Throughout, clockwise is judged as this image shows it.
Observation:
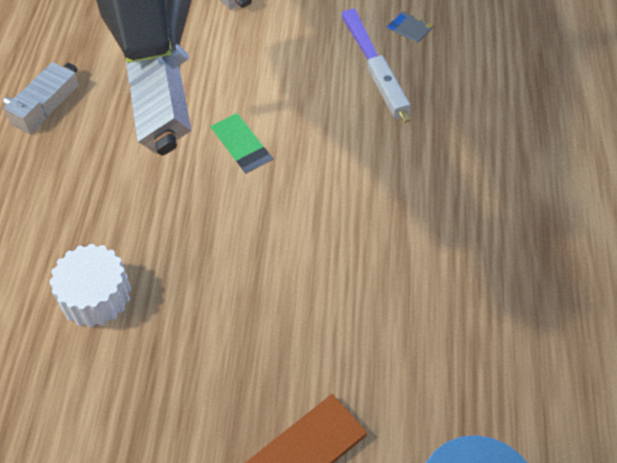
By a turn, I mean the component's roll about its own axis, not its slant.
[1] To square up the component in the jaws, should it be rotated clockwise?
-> yes
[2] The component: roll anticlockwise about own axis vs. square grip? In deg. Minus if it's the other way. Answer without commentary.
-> +31
